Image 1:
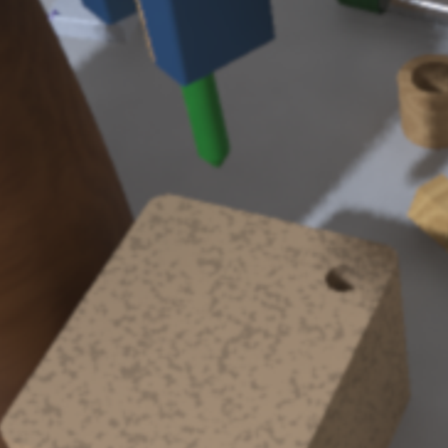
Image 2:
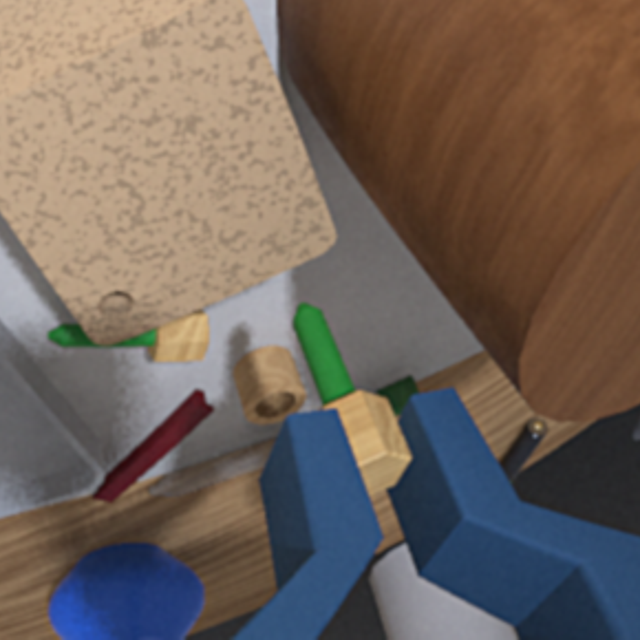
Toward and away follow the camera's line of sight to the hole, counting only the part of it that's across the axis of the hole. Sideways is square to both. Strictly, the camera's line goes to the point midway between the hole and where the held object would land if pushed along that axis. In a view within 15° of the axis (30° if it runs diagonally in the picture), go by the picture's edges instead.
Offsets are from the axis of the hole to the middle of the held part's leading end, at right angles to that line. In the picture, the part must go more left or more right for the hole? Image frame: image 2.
More left
